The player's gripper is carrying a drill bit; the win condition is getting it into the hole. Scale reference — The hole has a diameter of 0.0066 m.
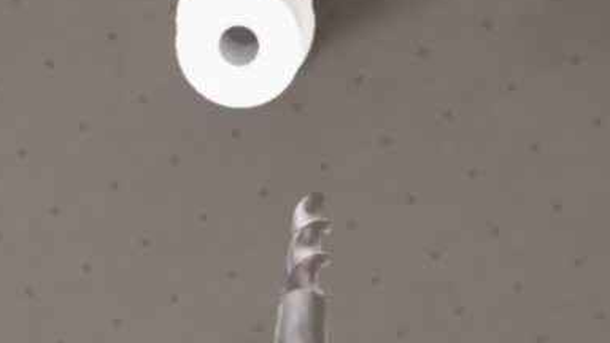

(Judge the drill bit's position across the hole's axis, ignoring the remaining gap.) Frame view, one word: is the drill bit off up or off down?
down
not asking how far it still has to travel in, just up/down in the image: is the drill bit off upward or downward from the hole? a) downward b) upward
a
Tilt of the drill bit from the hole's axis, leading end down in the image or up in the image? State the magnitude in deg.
down, 2°
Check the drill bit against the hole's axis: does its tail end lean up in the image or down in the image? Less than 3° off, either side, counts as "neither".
neither
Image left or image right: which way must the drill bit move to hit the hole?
Image left
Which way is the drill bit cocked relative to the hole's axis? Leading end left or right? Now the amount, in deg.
right, 1°
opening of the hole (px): (238, 46)
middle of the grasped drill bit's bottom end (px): (313, 208)
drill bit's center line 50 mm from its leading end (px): (301, 336)
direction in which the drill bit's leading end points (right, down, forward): [0.00, -0.36, 0.93]
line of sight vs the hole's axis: 11°
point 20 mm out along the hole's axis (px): (230, 73)
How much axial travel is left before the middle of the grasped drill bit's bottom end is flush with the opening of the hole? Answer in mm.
Hard to tell when looking along the axis: probably 4 to 24 mm. A side view would help.
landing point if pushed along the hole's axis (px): (313, 180)
